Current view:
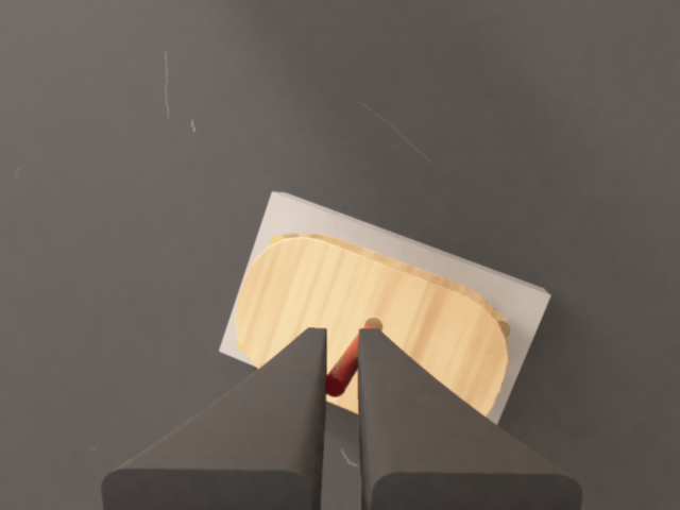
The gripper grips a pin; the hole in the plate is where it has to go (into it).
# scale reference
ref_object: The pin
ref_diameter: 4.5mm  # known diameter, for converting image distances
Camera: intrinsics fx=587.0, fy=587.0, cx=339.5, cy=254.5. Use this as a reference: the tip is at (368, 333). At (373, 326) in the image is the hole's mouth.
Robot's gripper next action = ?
It's lined up and straight, so guide it straight in.
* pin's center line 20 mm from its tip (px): (355, 352)
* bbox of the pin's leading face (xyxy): [362, 327, 375, 340]
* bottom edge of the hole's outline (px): (373, 336)
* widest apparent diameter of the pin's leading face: 13 px
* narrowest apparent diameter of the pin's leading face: 13 px
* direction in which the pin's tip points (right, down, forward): [0.19, -0.08, 0.98]
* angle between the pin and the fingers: 15°
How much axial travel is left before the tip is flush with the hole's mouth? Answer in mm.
Can't tell exactly when looking along the axis: about 0 to 15 mm. A side view would settle it.
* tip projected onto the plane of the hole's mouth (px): (373, 326)
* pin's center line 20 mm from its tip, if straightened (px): (355, 352)
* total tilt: 0°
